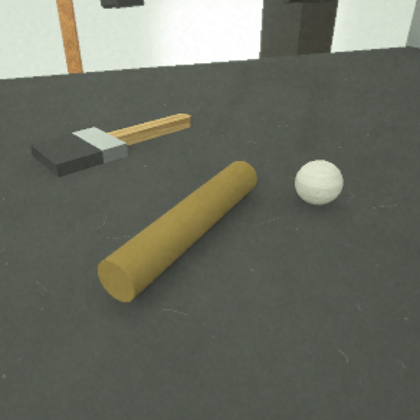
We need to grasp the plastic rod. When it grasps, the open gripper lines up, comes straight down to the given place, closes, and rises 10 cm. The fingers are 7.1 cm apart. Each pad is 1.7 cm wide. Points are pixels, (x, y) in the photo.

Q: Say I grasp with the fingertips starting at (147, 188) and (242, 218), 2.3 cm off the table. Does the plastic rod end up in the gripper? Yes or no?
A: No
